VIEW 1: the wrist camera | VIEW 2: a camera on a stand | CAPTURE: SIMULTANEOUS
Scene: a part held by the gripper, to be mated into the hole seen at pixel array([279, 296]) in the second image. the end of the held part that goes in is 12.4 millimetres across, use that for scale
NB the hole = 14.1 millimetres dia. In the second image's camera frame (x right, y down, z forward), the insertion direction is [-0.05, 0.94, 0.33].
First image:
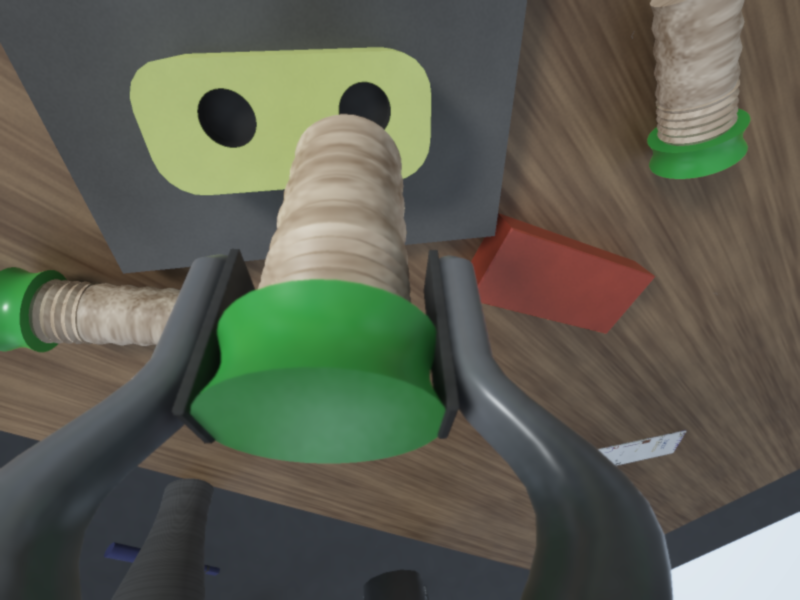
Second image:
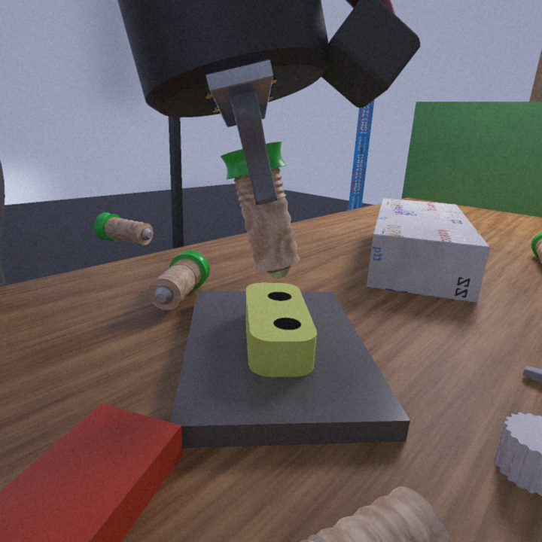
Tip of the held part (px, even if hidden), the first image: [350, 152]
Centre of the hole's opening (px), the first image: [227, 119]
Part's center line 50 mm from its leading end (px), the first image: [332, 342]
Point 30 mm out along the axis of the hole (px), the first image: [197, 150]
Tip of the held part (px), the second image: [280, 276]
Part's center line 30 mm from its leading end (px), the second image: [266, 217]
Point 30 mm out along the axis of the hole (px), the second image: [282, 246]
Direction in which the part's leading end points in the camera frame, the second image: [0.22, 0.95, 0.22]
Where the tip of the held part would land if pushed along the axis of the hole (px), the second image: [277, 318]
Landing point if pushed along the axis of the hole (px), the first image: [345, 129]
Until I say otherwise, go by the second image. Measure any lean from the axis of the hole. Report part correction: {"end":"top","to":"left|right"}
{"end":"top","to":"right"}
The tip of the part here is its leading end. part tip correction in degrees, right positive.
-16
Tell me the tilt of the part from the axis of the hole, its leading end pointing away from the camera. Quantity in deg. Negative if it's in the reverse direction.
-6
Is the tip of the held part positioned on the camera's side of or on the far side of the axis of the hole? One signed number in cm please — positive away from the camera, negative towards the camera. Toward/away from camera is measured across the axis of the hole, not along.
-2.98
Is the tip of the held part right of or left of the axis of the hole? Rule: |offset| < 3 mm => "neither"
neither
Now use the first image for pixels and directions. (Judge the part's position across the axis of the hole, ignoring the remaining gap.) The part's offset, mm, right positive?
29.6 mm
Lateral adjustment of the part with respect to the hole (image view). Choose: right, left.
Left
